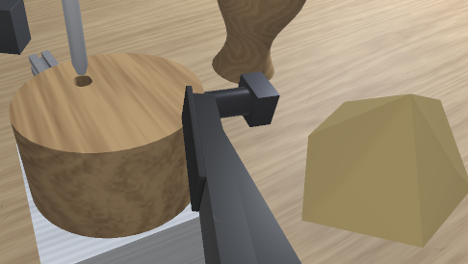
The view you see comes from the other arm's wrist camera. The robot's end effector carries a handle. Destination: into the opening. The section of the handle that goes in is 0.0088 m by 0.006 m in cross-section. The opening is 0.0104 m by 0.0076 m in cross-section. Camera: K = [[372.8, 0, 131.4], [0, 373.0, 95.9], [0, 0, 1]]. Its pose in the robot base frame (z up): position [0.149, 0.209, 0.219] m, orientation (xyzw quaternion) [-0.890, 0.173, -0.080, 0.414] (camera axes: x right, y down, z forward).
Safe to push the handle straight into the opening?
Yes. It's lined up and straight, so slide it straight in.
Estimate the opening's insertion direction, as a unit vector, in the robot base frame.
[0.00, -0.18, -0.98]
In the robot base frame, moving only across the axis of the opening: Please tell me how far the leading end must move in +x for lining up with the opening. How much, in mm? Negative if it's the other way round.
0.0
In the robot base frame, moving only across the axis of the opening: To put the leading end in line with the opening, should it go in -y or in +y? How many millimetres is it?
0.0 mm
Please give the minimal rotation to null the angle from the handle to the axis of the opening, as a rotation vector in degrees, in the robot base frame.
[0, 0, 0]
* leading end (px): [81, 72]
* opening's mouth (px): [82, 80]
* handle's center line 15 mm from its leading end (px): [76, 38]
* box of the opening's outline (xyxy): [72, 75, 92, 86]
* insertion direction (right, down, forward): [0.07, 0.86, 0.50]
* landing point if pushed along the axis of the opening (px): [82, 80]
